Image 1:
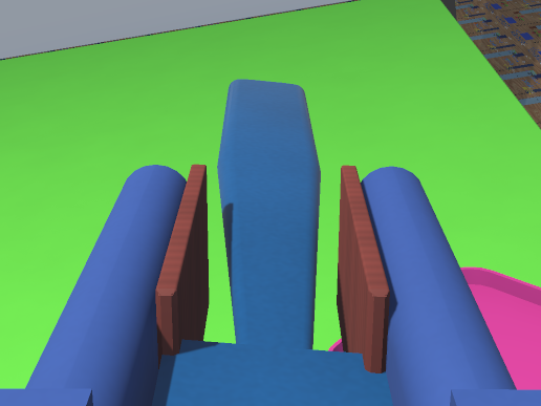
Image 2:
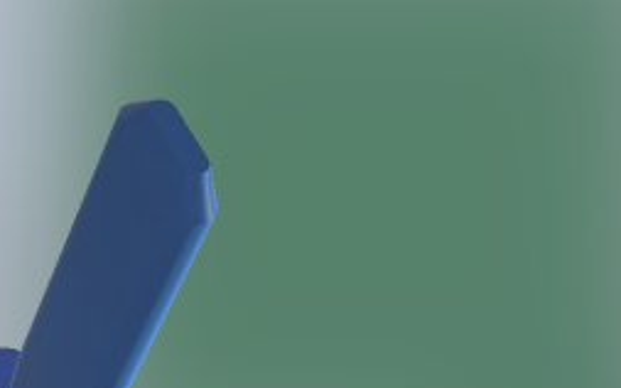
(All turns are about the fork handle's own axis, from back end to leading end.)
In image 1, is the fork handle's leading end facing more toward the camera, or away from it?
away
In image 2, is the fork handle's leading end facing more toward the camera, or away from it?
toward
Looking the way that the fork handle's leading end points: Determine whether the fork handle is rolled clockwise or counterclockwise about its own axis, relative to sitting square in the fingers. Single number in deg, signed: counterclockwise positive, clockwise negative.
-5
